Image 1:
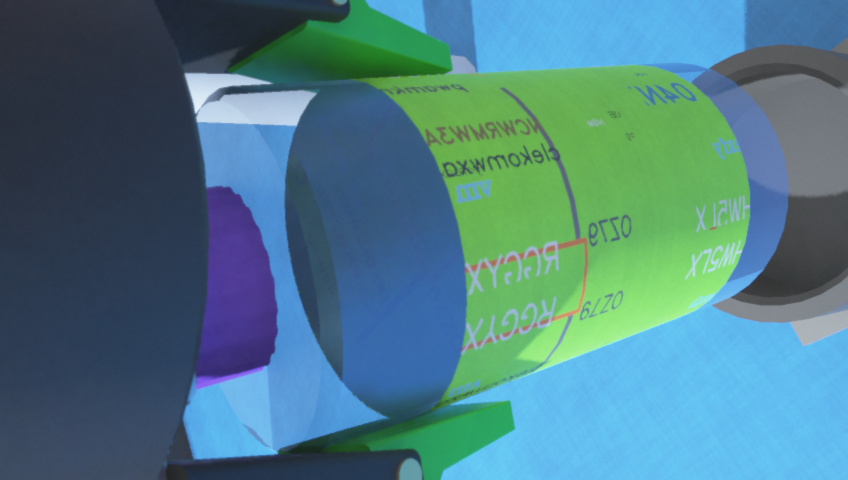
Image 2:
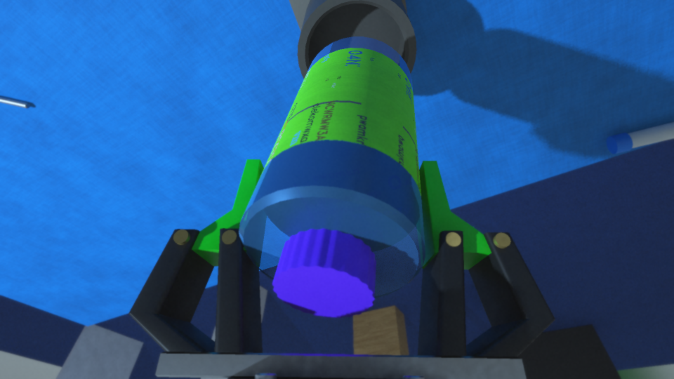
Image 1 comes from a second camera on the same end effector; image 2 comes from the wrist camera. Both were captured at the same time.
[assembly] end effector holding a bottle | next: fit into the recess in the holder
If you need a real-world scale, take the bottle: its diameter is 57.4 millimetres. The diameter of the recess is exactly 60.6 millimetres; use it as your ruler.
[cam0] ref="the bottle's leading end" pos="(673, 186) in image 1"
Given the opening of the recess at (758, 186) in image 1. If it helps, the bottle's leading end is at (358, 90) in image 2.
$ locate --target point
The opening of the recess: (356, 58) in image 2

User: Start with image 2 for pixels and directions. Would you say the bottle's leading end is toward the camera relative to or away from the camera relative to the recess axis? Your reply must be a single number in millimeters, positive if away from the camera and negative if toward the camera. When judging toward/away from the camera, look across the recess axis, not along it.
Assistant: 1
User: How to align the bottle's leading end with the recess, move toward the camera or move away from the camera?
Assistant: Toward
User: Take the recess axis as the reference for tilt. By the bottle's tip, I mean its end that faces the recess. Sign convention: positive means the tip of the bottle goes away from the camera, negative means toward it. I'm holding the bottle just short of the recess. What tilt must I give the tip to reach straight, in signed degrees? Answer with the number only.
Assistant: -2
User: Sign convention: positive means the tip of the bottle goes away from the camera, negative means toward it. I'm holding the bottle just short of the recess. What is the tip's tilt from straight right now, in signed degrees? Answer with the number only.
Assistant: 2
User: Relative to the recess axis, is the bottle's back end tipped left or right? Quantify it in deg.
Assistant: Left, 6°
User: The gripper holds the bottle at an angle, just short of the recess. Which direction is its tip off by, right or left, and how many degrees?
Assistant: Right, 6 degrees
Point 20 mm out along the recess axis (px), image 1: (715, 187)
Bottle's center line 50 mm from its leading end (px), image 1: (518, 219)
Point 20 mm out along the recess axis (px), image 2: (357, 72)
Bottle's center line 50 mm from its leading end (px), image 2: (348, 145)
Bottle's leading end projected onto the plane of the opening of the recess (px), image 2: (356, 59)
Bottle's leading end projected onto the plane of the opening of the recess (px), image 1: (762, 185)
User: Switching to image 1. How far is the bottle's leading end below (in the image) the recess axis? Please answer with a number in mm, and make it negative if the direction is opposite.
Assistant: 0
